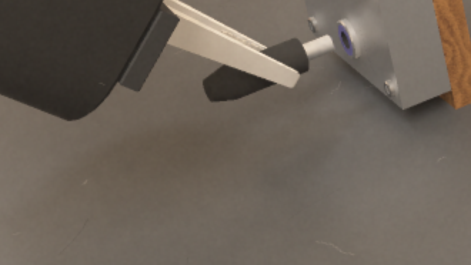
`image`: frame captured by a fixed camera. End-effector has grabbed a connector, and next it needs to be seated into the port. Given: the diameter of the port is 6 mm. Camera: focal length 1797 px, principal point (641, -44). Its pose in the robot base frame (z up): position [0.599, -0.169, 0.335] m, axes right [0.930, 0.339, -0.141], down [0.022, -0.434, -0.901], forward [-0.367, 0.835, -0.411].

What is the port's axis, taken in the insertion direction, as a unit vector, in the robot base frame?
[0.62, 0.79, 0.00]

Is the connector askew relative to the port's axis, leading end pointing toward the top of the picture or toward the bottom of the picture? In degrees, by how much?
Up, 1°

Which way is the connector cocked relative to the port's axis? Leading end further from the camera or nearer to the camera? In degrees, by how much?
Further, 5°

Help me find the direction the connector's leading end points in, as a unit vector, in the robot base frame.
[0.55, 0.83, -0.03]

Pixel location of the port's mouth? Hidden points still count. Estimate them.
(345, 40)

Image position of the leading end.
(332, 42)

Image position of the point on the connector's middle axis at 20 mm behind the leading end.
(274, 65)

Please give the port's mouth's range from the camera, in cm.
57.1 cm

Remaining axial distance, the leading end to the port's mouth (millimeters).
4 mm

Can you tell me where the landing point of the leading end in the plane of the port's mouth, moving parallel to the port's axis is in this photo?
(343, 38)

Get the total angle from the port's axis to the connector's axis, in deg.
5°
